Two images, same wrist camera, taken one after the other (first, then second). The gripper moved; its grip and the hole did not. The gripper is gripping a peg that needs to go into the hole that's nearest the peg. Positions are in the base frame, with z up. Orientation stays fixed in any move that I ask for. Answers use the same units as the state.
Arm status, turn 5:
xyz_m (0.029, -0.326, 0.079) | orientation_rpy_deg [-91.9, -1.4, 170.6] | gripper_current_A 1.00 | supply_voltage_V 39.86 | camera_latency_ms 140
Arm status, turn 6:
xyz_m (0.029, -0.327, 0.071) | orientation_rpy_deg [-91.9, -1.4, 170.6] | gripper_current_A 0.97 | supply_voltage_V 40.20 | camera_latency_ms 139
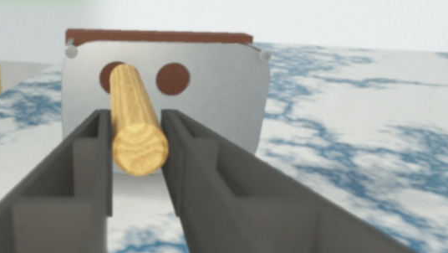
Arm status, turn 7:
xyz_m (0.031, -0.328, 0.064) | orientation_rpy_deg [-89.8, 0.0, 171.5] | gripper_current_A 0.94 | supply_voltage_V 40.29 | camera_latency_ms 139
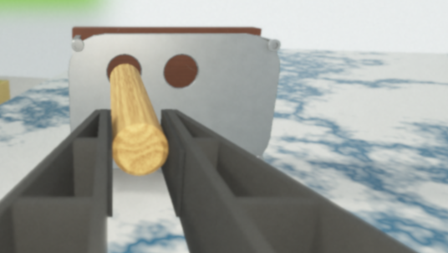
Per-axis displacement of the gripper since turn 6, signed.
(0.002, -0.001, -0.007)
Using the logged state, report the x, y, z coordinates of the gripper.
(0.031, -0.328, 0.064)
